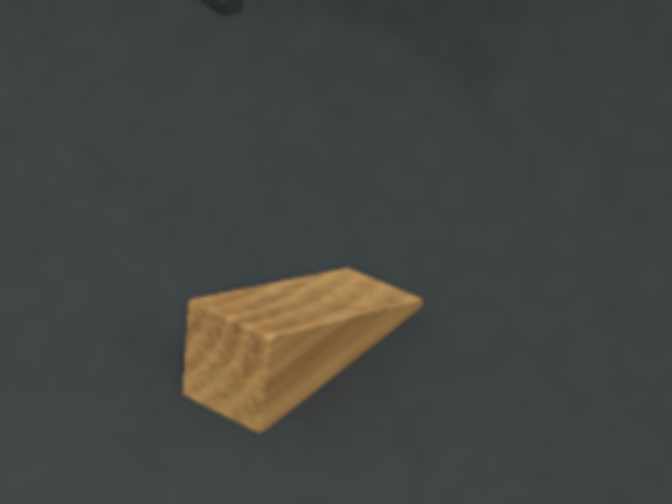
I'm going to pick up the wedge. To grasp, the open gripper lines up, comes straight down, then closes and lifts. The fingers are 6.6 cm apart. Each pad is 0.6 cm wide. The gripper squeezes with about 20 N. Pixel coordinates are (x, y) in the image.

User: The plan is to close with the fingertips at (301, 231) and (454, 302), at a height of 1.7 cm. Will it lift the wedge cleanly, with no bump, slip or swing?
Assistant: No.
